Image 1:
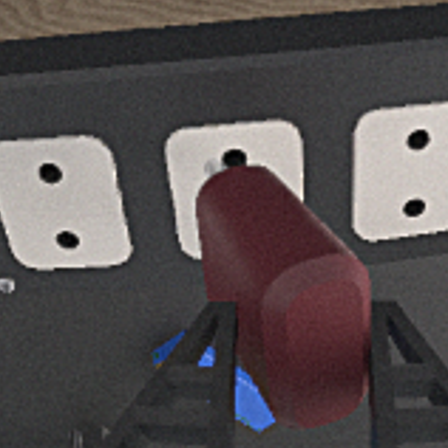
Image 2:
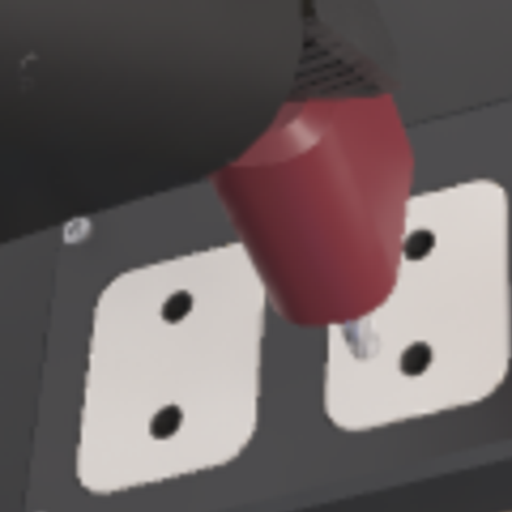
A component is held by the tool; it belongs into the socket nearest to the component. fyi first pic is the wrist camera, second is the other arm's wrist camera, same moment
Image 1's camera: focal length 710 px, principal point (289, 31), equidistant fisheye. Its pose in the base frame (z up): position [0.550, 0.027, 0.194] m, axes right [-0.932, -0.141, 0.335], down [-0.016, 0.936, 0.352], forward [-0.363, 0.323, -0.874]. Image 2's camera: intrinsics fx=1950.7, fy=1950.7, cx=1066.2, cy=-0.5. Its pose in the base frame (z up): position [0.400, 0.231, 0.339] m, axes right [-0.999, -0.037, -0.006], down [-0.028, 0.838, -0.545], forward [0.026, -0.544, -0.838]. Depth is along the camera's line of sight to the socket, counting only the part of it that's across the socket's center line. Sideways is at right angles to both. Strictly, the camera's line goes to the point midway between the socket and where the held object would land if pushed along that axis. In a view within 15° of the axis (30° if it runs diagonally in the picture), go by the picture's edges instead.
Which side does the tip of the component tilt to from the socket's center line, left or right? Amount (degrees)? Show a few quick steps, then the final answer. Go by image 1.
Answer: Tip at (217, 206)
50 mm back along its center line: (309, 334)
If it were straight, that would be at (229, 384)
The difference has a component of 83.8 px right
At about 6.32 px/mm, that's 83.8 / 6.32 = 13.3 mm
Its back end leans asin(13.3 / 50) = 15° that way, so its tip points left
Answer: 15 deg left

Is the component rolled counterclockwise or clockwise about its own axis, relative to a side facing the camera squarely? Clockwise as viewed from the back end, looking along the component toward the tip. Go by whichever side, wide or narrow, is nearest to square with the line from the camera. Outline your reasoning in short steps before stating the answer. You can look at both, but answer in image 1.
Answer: Across its tip, its midline runs from (207, 207) to (226, 204)
Square to the camera, that would run from (209, 211) to (225, 200)
So it's rolled about 25° clockwise
Answer: Clockwise

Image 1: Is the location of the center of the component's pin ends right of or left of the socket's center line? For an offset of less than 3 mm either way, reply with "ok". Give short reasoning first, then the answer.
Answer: Tip at (217, 206), socket at (237, 195)
Gap along the axis ≈ 4.0 mm
Pushed straight in, it lands at (216, 195)
Its miss has a component of 21.4 px left
Scale that way ≈ 4.52 px/mm
Offset = 21.4 / 4.52 = 4.7 mm
Answer: Left

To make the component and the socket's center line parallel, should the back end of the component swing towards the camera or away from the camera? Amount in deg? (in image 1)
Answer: 10 deg away
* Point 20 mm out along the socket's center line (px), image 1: (243, 252)
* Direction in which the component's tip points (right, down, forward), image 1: [-0.37, -0.20, 0.91]
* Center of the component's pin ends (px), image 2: (374, 295)
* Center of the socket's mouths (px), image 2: (417, 300)
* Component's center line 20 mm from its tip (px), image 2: (340, 217)
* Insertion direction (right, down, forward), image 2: [0.22, 0.50, 0.84]
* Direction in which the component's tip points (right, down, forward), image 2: [-0.02, 0.67, 0.74]
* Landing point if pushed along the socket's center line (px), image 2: (388, 305)

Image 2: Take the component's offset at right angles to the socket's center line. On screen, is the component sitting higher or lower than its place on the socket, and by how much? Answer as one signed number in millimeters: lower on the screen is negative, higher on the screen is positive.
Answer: -3.0 mm

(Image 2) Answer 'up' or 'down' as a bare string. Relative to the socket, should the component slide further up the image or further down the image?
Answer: up

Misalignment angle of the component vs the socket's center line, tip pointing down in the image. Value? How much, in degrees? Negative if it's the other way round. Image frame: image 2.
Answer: +17

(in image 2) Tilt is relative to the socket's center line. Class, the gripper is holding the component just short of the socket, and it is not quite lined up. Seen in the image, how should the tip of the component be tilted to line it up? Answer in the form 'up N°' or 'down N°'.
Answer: up 17°
